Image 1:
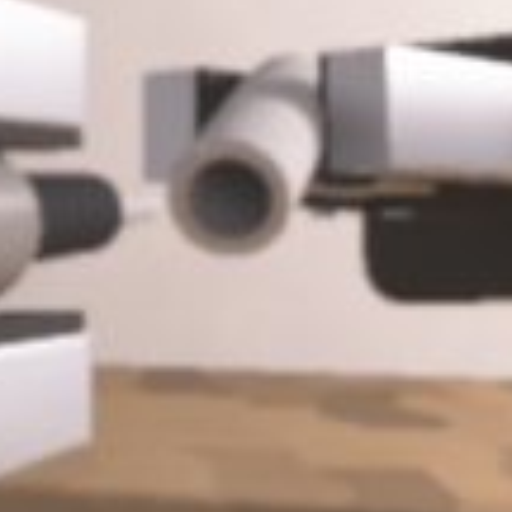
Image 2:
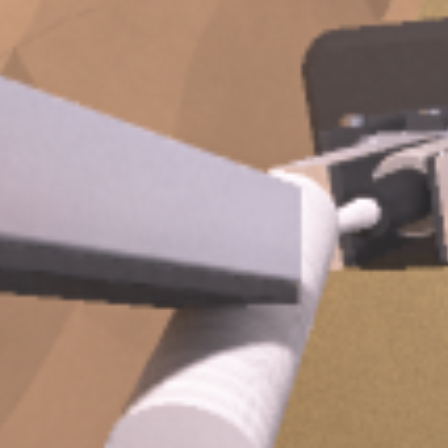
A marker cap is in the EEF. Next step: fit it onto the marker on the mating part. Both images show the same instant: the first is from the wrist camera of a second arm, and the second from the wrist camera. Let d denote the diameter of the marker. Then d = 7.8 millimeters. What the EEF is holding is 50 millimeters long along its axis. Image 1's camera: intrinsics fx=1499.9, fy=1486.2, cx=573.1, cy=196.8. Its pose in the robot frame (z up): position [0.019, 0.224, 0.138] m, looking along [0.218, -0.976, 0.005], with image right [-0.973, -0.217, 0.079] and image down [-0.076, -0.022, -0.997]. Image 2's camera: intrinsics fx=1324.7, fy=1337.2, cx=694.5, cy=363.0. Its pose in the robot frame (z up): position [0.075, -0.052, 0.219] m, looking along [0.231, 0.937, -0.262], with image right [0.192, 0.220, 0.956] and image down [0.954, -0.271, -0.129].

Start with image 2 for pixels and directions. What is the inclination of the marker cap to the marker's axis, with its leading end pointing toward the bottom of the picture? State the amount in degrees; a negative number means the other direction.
-18.5

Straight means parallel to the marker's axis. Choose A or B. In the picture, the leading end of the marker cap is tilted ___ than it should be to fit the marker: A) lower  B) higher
B

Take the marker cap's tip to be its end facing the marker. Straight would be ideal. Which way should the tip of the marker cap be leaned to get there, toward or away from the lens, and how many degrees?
Toward the lens, 9.4°

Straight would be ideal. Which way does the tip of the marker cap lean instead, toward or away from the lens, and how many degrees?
Away from the lens, 9.4°

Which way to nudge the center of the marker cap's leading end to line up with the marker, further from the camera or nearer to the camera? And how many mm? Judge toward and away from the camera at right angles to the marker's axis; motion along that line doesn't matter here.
1 mm further

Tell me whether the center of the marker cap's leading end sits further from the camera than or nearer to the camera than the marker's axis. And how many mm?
1 mm nearer
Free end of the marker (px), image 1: (150, 206)
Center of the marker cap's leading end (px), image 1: (229, 199)
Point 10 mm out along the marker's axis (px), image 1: (200, 202)
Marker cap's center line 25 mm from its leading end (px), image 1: (264, 143)
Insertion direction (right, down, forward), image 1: [-0.22, 0.04, -0.97]
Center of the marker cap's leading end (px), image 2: (284, 222)
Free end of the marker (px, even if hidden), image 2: (330, 226)
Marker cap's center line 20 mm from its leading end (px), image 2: (252, 301)
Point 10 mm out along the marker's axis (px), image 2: (294, 240)
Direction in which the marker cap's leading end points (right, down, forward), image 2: [-0.10, -0.49, 0.87]
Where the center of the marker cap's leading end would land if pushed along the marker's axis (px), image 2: (328, 207)
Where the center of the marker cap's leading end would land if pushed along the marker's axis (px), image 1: (173, 204)
